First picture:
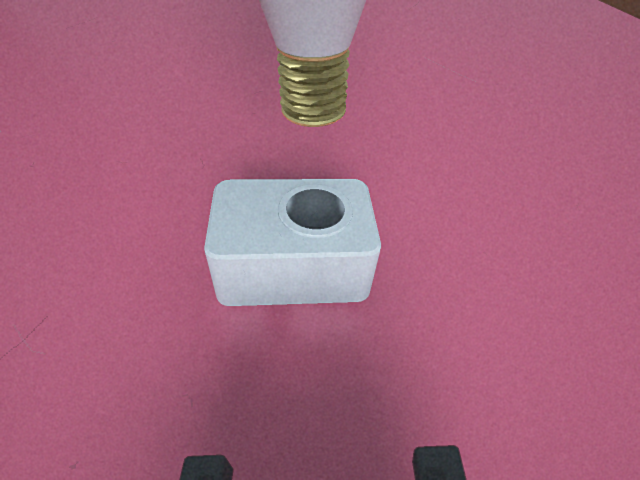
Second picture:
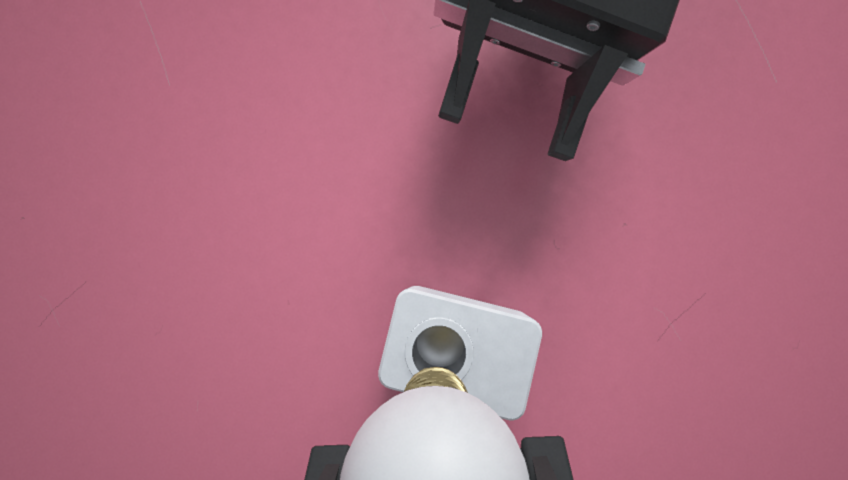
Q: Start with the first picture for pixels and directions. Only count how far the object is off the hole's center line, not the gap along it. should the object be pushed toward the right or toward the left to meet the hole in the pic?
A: toward the right
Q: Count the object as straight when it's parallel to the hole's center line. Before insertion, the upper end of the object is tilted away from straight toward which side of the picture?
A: Left
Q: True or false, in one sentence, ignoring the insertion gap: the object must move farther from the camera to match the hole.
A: False, it must not move farther from the camera.
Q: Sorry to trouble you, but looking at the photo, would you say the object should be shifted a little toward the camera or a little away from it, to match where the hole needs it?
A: toward
